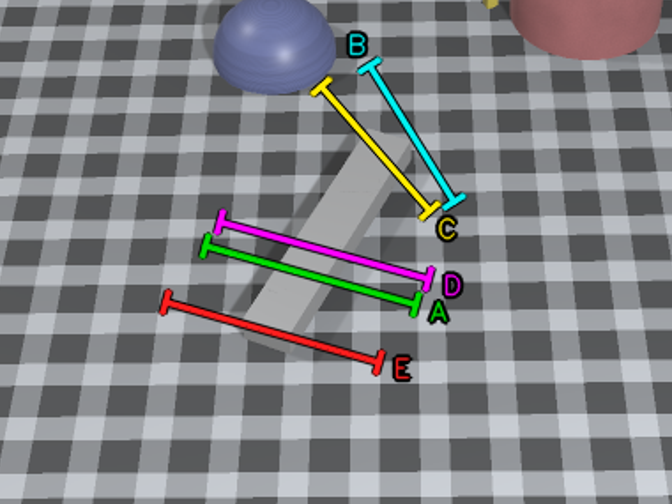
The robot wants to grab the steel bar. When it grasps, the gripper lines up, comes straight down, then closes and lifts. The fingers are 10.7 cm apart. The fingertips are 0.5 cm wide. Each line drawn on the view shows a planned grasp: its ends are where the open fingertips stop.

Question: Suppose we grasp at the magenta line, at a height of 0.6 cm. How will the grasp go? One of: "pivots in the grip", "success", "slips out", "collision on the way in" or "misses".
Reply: success
